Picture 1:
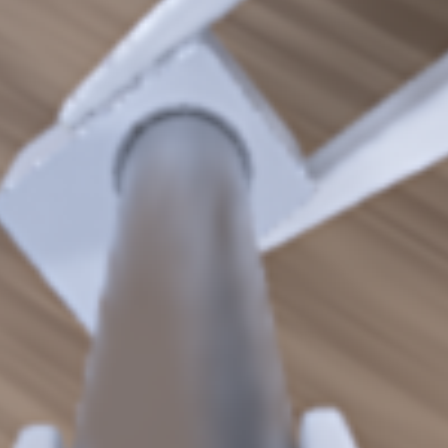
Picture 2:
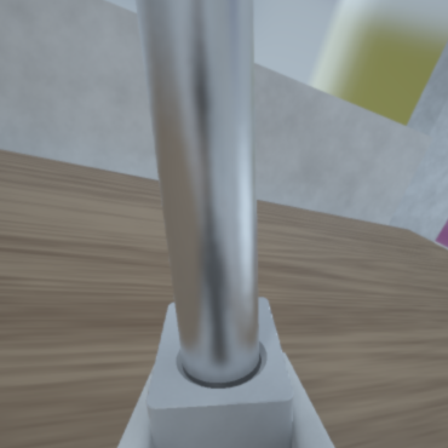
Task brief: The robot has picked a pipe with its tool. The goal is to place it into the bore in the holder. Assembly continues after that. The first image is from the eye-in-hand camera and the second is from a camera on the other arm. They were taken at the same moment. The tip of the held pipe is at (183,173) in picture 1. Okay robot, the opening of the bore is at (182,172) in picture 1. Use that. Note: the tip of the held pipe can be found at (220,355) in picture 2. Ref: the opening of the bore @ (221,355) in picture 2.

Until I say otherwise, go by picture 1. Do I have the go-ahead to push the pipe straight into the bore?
Yes. It's lined up and straight, so guide it straight in.

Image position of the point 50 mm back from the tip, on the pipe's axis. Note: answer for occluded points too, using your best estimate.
(184,267)

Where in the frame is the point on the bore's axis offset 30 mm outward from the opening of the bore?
(182,222)

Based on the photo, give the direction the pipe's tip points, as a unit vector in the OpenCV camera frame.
[-0.01, -0.17, 0.98]

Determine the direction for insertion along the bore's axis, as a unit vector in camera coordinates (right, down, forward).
[-0.01, -0.17, 0.98]

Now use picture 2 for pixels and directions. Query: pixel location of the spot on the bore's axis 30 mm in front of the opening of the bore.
(213,244)

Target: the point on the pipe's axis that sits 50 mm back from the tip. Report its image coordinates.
(205,146)

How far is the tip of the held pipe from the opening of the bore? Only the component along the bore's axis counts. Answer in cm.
0.02 cm

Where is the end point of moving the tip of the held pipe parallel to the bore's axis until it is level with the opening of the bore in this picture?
(220,355)

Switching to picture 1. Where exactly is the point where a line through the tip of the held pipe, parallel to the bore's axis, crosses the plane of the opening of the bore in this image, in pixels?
(183,173)
